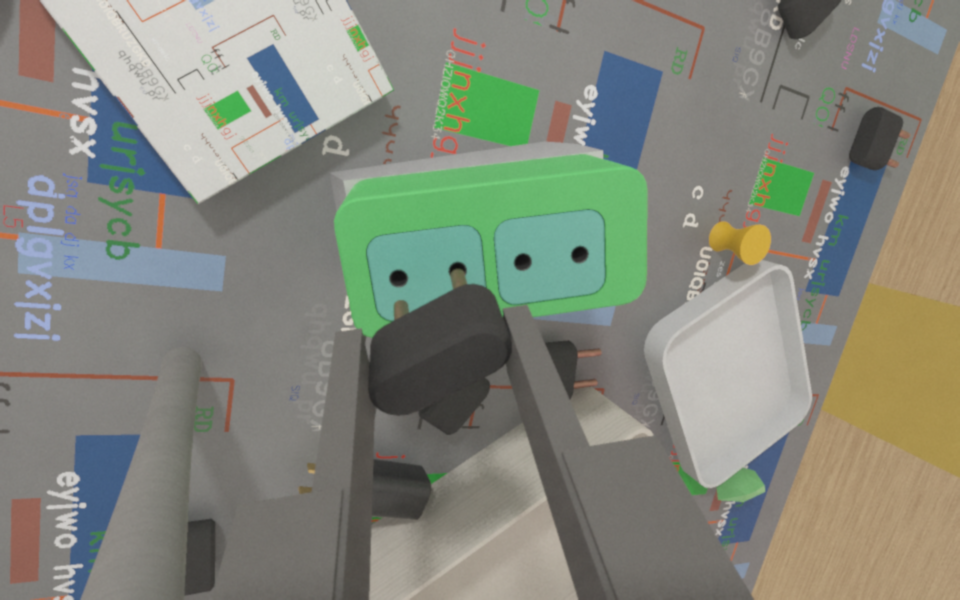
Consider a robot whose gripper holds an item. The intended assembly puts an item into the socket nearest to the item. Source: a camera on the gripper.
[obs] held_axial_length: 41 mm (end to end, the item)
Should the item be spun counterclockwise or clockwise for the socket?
Clockwise
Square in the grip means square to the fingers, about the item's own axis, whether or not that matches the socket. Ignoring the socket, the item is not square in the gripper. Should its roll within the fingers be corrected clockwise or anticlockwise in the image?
Clockwise
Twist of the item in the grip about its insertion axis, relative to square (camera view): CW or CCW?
CCW
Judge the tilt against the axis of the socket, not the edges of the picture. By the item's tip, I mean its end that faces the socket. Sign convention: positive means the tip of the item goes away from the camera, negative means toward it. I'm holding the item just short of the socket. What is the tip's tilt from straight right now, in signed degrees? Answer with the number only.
-9.6
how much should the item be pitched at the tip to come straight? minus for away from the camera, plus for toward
-9.6°
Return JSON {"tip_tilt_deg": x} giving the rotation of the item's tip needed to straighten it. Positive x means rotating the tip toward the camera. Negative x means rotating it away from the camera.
{"tip_tilt_deg": -9.6}
